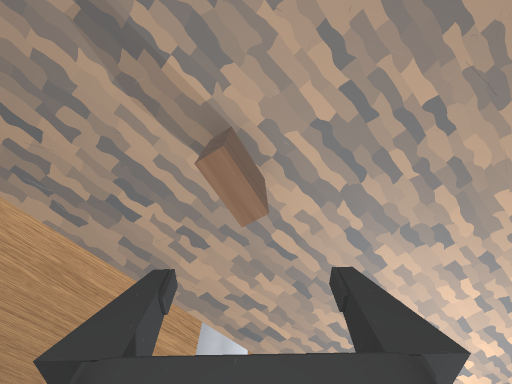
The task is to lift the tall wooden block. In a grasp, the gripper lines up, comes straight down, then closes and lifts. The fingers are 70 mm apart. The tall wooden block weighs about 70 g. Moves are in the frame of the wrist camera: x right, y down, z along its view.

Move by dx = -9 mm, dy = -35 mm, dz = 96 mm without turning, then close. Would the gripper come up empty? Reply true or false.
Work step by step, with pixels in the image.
Open fingertips: [202, 196] and [284, 195]
Their height above the table: 53 mm
Way in: clear.
The fingers overlap it by 20 mm from their tips.
Width at the pads: 34 mm
Once gripped, the pads press on it about 10° from head-on.
Weight: about 70 g
Center of mass: [236, 172], 17 mm horizontally from the middle of where it's gripped
The pads can hold that.
Answer: false

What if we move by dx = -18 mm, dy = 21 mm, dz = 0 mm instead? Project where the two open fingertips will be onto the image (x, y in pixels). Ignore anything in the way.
[136, 323] and [290, 320]

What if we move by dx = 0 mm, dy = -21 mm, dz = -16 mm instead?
[163, 237] and [342, 235]
